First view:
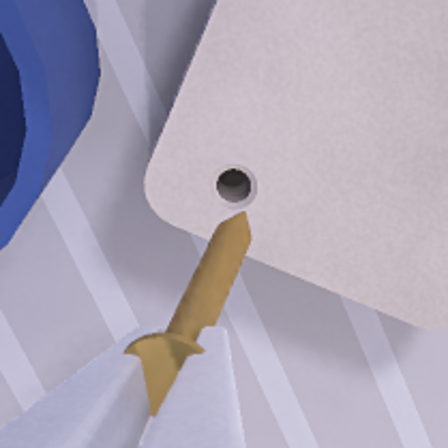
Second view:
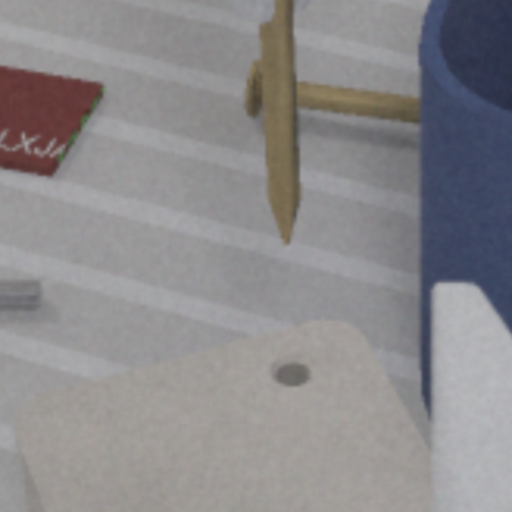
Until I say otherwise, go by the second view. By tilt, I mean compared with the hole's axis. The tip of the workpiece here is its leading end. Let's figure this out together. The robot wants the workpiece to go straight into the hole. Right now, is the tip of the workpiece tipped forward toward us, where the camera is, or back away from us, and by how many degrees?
Forward toward us, 18 degrees.
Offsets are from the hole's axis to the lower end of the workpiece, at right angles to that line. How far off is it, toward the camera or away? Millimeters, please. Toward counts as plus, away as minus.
+1.2 mm
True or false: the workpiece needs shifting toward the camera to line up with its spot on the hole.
False
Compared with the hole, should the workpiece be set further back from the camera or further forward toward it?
Further back
